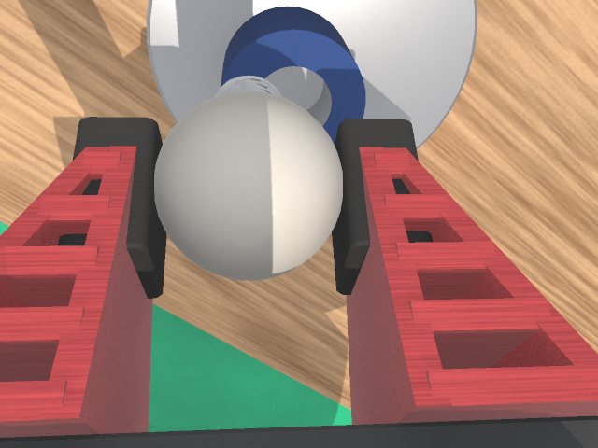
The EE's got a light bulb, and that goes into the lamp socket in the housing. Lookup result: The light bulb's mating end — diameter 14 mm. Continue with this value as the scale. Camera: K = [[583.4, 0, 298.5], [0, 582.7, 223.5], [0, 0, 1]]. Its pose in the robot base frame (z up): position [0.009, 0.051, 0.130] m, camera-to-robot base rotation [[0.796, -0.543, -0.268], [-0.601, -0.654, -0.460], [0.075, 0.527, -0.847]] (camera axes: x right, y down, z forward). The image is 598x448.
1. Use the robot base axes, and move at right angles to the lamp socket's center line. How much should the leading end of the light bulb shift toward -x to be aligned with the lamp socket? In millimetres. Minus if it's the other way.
-5.8
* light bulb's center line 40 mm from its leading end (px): [250, 221]
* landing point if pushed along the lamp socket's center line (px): [249, 96]

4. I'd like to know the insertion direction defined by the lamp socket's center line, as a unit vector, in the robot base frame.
[0.00, 0.00, -1.00]
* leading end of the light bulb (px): [249, 109]

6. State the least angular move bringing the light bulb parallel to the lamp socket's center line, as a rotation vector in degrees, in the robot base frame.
[0, 0, 0]
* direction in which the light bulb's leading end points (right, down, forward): [-0.07, -0.53, 0.85]

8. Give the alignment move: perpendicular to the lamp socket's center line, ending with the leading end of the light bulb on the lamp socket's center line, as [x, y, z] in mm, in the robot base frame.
[5.8, -6.7, 0.0]

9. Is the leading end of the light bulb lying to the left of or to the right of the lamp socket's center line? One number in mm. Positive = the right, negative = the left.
-8.5
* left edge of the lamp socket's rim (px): [254, 108]
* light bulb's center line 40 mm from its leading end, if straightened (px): [250, 221]
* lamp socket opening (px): [293, 104]
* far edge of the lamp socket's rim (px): [296, 139]

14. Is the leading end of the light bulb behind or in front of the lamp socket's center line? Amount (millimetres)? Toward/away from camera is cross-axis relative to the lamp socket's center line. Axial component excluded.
in front, 2.4 mm
